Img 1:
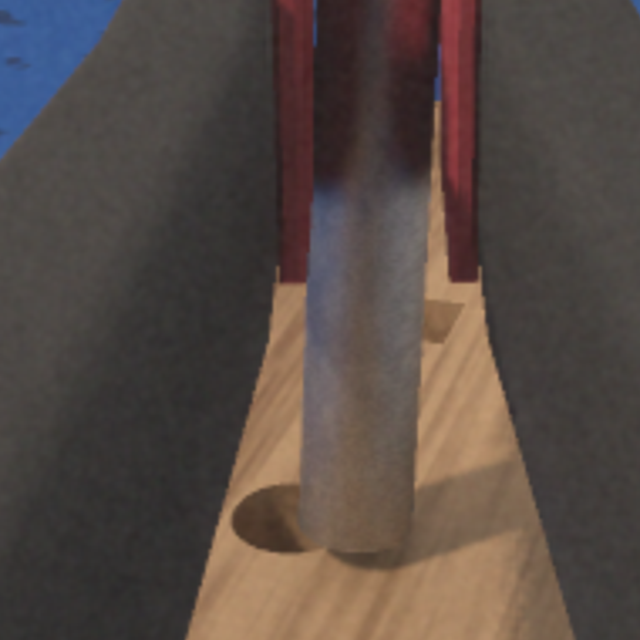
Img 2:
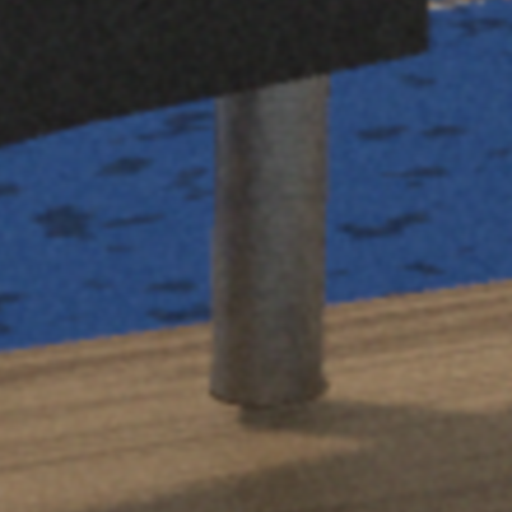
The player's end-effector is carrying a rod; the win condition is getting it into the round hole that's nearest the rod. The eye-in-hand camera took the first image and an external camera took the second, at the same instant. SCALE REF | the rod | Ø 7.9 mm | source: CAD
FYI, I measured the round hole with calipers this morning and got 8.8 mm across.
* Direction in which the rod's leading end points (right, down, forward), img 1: [-0.05, 0.95, 0.32]
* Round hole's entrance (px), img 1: (292,517)
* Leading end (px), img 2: (266,386)
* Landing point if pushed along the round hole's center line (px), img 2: (267,412)
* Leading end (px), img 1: (355,521)
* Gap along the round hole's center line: 2 mm

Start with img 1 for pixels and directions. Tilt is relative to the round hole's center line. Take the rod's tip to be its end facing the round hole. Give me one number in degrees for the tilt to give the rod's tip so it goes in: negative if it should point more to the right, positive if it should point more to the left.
-2.7°

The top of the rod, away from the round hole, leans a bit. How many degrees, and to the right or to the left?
2.7° to the right
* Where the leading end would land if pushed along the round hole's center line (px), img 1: (355,544)
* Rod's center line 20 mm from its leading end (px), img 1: (367,254)
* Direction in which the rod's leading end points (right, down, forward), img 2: [-0.04, 0.98, 0.21]
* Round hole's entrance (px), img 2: (270,388)

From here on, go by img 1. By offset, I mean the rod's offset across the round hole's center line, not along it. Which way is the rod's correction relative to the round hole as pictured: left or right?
Left

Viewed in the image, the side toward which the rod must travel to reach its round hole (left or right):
Left

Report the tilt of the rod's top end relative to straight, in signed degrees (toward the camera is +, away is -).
-2.7°

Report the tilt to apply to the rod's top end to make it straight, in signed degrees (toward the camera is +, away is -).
+2.7°
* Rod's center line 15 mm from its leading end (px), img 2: (270,179)

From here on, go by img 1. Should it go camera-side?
No.
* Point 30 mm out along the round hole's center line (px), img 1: (283,125)

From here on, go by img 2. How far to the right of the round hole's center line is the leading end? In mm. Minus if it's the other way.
0

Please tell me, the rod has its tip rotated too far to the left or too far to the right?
Too far to the left.

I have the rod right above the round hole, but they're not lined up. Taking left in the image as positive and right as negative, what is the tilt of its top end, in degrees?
-3.8°
